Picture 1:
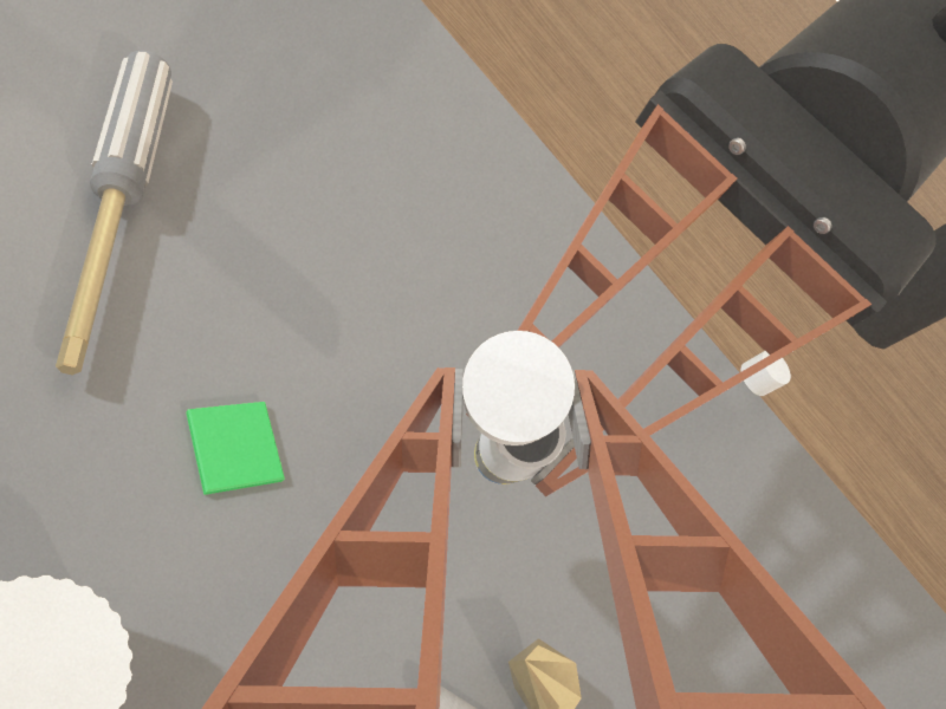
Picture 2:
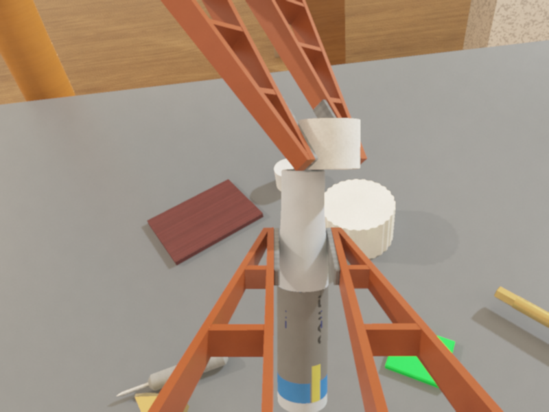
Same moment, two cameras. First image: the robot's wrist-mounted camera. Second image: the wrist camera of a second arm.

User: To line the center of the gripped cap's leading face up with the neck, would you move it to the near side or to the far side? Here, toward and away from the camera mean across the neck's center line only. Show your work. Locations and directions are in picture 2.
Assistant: Leading end at (327, 168), neck at (303, 169)
Gap along the axis ≈ 0.5 mm
Pushed straight on, it lands at (327, 170)
Its miss has a component of 0.5 px to the near side
Scale that way ≈ 0.19 px/mm
Offset = 0.5 / 0.19 = 2.6 mm
Answer: Far side
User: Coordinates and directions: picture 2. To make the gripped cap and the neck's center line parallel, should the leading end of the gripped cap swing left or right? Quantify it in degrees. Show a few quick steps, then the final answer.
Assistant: Leading end at (327, 168)
10 mm back along its center line: (327, 139)
If it were straight, that would be at (327, 139)
The difference has a component of 0.2 px left
At about 2.99 px/mm, that's 0.2 / 2.99 = 0.1 mm
Its rear end leans asin(0.1 / 10) = 1° that way, so its leading end points right
Answer: Left, 1°
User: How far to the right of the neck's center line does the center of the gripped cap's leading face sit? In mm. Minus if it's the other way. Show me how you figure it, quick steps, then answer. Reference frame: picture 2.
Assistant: Leading end at (327, 168), neck at (303, 169)
Gap along the axis ≈ 0.5 mm
Pushed straight on, it lands at (327, 170)
Its miss has a component of 24.6 px right
Scale that way ≈ 2.92 px/mm
Offset = 24.6 / 2.92 = 8.4 mm
Answer: 8.4
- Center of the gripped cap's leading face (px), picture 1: (513, 394)
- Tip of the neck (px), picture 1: (530, 432)
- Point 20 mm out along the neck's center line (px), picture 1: (541, 423)
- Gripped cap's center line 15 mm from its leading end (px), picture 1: (518, 386)
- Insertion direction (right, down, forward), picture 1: [-0.03, 0.18, 0.98]
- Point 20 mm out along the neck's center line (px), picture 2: (303, 110)
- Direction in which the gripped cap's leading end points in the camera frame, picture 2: [0.01, 0.99, 0.11]
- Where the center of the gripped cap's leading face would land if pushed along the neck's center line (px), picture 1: (513, 394)
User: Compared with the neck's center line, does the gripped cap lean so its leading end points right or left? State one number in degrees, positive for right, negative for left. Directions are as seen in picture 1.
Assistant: 1
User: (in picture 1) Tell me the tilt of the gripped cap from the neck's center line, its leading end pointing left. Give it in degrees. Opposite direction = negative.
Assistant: -1
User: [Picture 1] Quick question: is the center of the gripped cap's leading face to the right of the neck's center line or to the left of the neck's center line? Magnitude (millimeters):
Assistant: Left, 3.4 mm
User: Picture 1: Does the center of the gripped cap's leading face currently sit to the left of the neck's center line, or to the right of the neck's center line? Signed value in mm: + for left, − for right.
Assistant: 3.4
